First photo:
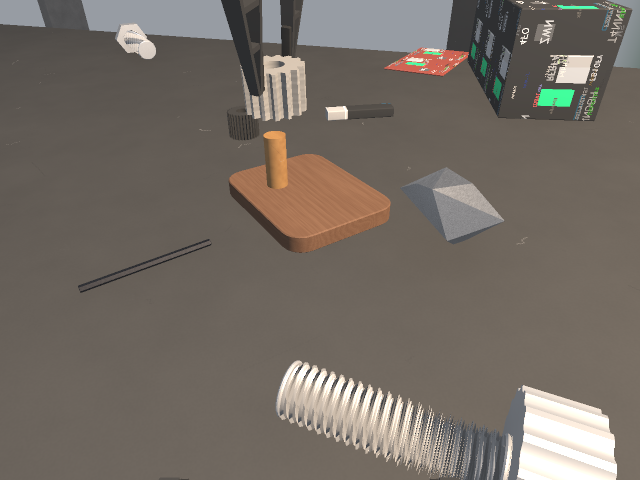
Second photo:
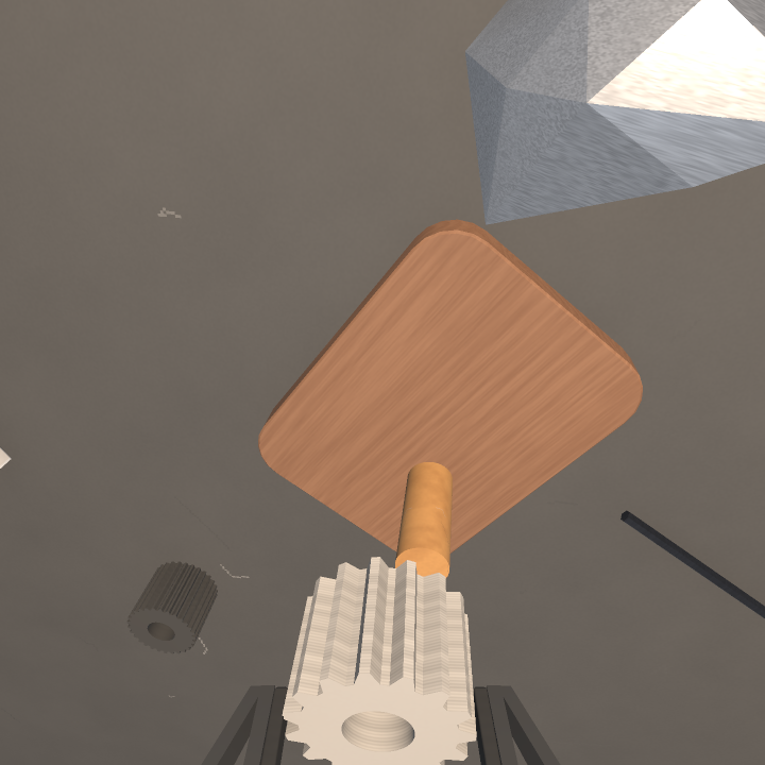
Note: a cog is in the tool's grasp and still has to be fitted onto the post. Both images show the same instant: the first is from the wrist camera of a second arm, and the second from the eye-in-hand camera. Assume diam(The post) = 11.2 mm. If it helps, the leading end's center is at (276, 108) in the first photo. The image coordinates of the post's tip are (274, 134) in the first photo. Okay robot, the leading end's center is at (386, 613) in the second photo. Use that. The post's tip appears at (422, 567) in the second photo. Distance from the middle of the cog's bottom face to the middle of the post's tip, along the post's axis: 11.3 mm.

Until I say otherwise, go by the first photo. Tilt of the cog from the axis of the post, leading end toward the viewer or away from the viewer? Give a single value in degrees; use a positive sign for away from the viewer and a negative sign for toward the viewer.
3
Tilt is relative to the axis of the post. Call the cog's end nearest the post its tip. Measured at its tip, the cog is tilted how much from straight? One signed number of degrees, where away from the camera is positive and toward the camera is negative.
+3°
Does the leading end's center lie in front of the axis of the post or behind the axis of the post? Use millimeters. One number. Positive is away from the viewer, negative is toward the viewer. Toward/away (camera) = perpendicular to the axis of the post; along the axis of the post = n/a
5.7
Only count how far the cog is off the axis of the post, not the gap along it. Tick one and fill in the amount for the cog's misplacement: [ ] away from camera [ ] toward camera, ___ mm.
Away from camera, 5.7 mm
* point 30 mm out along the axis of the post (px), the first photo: (270, 73)
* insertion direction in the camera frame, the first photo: [0.02, 0.83, 0.56]
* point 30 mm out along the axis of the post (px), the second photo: (408, 714)
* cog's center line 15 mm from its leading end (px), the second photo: (380, 691)
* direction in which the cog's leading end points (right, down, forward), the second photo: [0.07, -0.51, 0.86]
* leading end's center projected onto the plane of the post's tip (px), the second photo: (393, 567)
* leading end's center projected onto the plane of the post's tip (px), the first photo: (277, 130)
